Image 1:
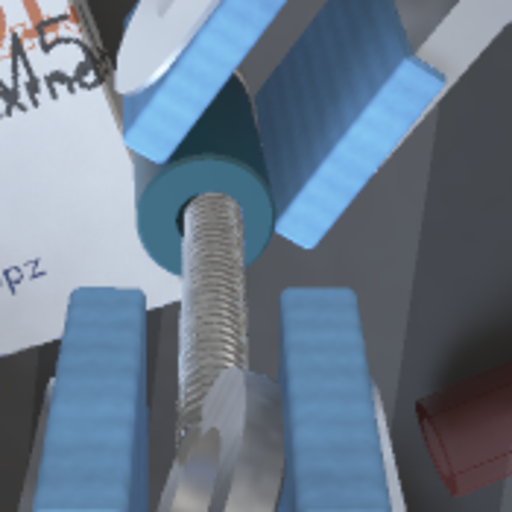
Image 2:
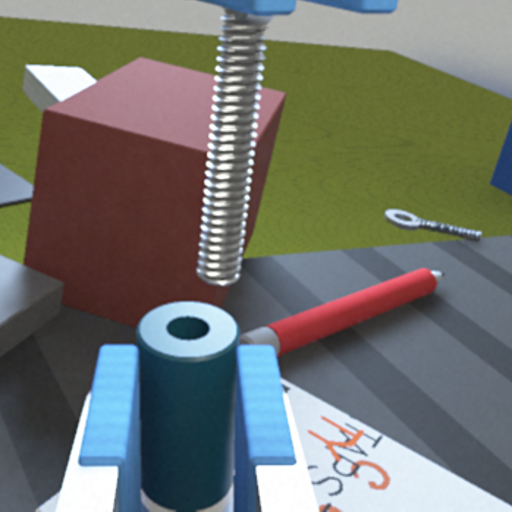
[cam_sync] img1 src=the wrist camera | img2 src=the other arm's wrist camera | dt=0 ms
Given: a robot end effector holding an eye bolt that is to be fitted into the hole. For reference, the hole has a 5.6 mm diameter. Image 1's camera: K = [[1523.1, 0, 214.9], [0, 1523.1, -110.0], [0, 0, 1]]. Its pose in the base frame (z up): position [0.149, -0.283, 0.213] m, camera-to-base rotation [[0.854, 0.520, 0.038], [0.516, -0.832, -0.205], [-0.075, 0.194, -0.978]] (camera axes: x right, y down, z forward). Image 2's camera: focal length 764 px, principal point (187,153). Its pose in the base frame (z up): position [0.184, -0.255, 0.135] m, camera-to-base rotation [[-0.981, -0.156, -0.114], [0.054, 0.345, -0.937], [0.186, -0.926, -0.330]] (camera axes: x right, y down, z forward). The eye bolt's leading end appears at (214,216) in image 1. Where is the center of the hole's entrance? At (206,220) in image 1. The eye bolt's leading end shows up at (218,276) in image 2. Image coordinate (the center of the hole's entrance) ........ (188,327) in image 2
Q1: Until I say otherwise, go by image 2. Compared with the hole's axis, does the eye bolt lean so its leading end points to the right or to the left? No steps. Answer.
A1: left
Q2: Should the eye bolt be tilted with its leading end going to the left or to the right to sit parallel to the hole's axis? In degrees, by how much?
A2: right, 4°
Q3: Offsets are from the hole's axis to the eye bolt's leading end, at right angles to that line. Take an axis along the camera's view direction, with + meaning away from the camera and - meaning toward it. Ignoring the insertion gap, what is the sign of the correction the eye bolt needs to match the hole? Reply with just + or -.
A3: +
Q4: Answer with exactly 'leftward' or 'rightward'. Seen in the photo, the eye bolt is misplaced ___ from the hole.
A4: rightward
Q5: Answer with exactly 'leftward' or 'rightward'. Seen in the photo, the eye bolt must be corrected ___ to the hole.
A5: leftward
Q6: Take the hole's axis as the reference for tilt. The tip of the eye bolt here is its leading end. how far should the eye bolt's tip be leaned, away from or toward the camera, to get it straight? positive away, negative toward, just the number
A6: +2°
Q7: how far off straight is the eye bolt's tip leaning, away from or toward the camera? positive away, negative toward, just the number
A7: -2°
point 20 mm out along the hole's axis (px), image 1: (224,343)
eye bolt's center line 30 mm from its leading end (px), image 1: (213,437)
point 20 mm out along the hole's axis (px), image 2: (190,179)
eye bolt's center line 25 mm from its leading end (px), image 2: (240,61)
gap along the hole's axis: 10.0 mm
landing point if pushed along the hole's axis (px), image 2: (215,350)
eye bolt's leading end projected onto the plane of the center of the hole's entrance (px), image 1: (205,162)
